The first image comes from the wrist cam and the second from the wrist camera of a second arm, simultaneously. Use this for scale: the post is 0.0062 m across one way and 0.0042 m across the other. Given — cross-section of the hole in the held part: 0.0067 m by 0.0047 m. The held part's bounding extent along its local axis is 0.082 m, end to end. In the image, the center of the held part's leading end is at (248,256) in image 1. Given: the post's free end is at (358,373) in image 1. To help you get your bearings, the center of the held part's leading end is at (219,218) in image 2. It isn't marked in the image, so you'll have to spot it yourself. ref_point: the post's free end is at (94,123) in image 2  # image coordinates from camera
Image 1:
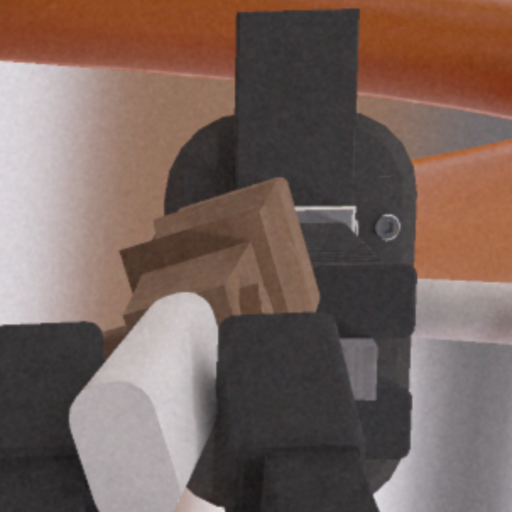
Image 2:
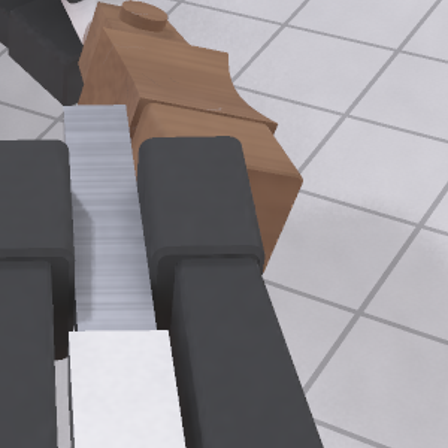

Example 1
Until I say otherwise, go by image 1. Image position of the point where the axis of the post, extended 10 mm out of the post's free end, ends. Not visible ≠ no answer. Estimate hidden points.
(361,381)
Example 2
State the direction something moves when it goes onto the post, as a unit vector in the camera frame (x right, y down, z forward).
[0.20, -0.20, 0.96]
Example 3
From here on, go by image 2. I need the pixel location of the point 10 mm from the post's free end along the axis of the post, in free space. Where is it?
(89,76)
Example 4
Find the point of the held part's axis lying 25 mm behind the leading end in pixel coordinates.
(163,117)
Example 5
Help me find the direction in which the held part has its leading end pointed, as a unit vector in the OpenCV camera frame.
[0.11, 0.55, -0.83]
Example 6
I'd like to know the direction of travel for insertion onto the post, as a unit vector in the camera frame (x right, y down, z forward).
[-0.03, 0.61, -0.79]
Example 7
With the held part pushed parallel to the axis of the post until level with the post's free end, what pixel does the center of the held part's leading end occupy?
(221,227)
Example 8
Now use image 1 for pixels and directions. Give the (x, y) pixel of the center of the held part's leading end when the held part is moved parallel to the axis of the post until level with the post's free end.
(248,255)
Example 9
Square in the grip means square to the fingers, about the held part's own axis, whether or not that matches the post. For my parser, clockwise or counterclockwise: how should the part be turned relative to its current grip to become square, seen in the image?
clockwise
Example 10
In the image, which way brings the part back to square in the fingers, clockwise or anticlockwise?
clockwise
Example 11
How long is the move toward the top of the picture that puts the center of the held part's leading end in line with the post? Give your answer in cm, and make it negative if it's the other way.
-1.4
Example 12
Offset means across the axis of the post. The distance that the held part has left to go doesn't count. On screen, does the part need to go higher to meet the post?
No
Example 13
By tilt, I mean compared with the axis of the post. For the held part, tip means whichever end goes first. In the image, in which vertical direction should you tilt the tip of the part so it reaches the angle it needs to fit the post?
Down
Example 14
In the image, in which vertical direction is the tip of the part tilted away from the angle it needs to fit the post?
Up
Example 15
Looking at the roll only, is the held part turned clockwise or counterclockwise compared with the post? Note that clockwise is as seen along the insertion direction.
counterclockwise
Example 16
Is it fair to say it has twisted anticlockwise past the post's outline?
Yes
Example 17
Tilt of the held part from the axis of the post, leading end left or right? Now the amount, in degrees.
3 degrees right
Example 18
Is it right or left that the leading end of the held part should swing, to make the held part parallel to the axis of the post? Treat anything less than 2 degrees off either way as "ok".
left
